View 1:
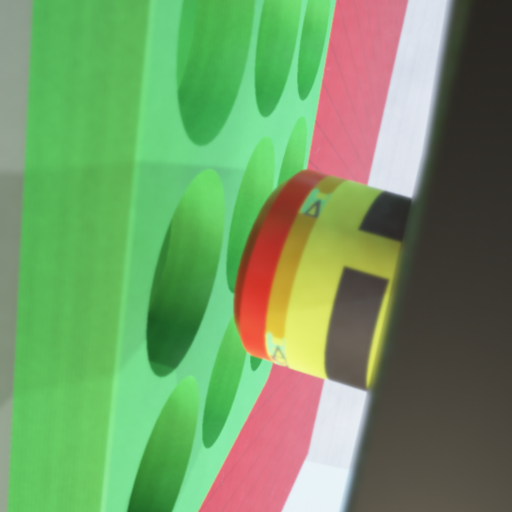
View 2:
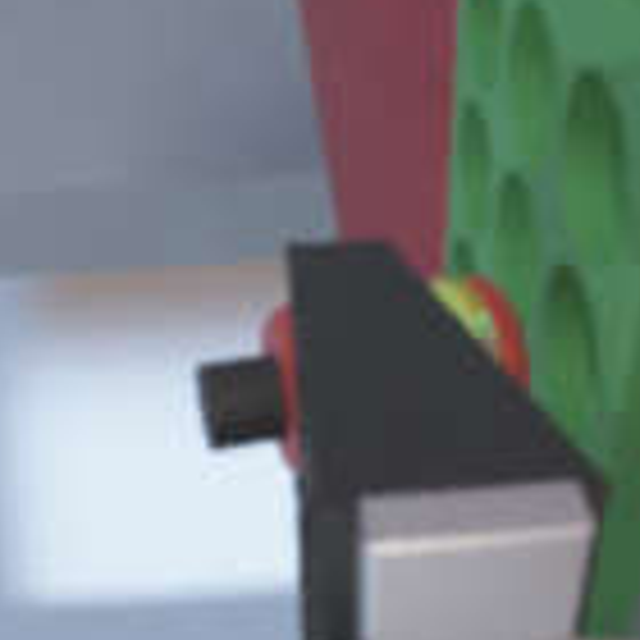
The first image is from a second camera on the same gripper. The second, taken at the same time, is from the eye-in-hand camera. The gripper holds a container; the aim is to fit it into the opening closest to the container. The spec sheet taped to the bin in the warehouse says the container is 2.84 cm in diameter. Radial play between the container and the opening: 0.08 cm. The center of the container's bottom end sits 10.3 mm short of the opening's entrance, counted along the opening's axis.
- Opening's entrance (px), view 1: (190, 272)
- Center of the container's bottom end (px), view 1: (272, 258)
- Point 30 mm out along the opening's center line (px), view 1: (396, 317)
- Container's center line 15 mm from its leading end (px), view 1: (368, 287)
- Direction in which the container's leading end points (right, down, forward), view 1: [-0.95, -0.28, 0.12]
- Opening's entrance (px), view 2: (568, 353)
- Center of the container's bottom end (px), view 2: (499, 357)
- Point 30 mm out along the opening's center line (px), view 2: (388, 368)
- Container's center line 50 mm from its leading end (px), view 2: (203, 408)
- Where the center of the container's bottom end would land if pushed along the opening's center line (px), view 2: (558, 352)
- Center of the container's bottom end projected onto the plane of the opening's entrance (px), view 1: (203, 243)
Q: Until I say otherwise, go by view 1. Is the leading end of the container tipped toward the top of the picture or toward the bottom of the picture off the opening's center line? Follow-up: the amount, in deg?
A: Up, 4°
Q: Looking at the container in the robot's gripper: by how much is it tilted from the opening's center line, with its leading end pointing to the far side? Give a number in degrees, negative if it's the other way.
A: 9
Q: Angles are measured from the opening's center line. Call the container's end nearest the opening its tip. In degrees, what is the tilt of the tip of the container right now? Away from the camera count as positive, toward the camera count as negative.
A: +9°
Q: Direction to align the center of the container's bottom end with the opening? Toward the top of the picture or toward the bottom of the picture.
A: Down
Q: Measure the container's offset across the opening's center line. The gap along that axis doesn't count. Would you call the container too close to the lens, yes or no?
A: No
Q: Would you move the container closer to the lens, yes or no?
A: Yes
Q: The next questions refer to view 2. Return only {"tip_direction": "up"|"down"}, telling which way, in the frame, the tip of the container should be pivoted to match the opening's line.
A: {"tip_direction": "down"}
